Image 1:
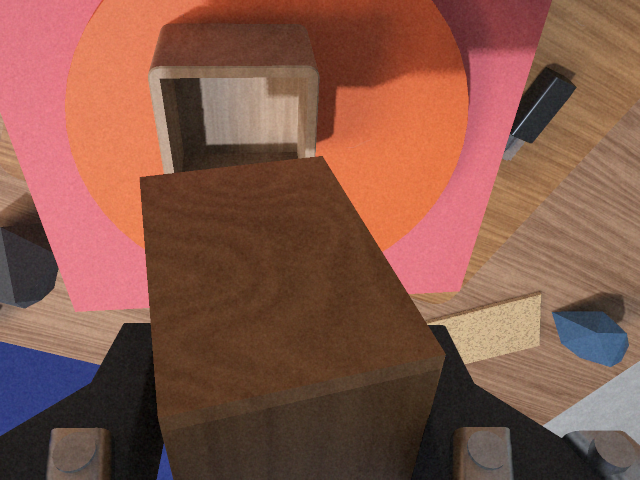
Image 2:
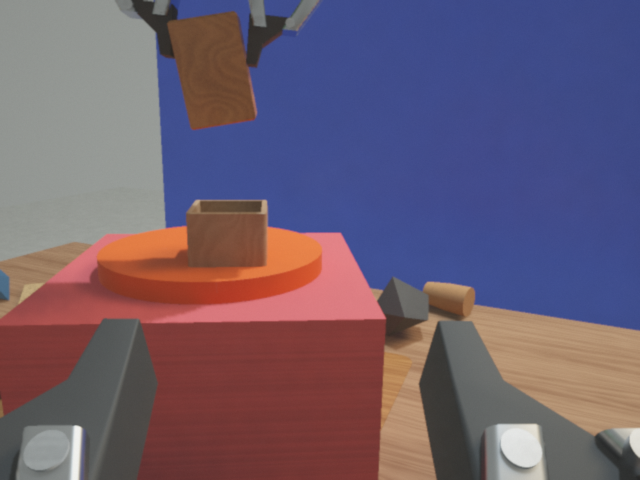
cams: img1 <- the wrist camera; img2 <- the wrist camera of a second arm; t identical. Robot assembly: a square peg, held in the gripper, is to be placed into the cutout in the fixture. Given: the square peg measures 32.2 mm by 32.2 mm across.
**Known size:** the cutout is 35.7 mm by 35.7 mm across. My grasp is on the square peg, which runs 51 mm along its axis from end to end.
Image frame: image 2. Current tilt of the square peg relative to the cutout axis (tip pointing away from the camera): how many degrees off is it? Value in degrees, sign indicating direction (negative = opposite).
3

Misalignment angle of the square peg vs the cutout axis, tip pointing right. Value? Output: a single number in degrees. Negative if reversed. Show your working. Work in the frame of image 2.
Tip at (226, 122)
50 mm back along its center line: (205, 19)
If it were straight, that would be at (223, 19)
The difference has a component of 18.2 px left
At about 2.07 px/mm, that's 18.2 / 2.07 = 8.8 mm
Its rear end leans asin(8.8 / 50) = 10° that way, so its tip points right
Answer: 10

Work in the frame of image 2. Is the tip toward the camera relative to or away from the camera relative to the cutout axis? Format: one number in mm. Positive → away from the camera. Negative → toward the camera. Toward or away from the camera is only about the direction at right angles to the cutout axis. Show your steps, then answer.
Image 2: tip at (226, 122), cutout at (229, 206)
Image 1: tip at (238, 236), cutout at (238, 142)
Let g be the gap along the axis, d the offset away from image 2's camera, and s the offset to the right in image 2
s ≈ -0.5 mm
In image 2 it looks 43.4 mm out along the axis: 0.98 g + 0.18 d = 43.4
In image 1 it looks 17.9 mm out along the axis: 0.51 g + 0.85 d + 0.1 s = 17.9
Solving: g = 45.4 mm, d = -6.1 mm
Answer: -6.1

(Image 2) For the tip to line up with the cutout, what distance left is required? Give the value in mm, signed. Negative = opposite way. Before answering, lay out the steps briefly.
Tip at (226, 122), cutout at (229, 206)
Gap along the axis ≈ 45.2 mm
Pushed straight in, it lands at (228, 208)
Its miss has a component of 0.9 px left
Scale that way ≈ 1.87 px/mm
Offset = 0.9 / 1.87 = 0.5 mm
Answer: -0.5
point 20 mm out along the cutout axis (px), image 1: (239, 186)
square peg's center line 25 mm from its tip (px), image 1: (266, 327)
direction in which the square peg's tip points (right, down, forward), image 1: [-0.28, -0.60, 0.75]
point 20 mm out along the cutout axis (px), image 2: (228, 169)
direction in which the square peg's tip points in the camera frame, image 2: [0.15, 0.94, 0.31]
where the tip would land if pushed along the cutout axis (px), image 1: (237, 121)

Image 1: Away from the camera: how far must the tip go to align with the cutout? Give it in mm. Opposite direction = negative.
6.0
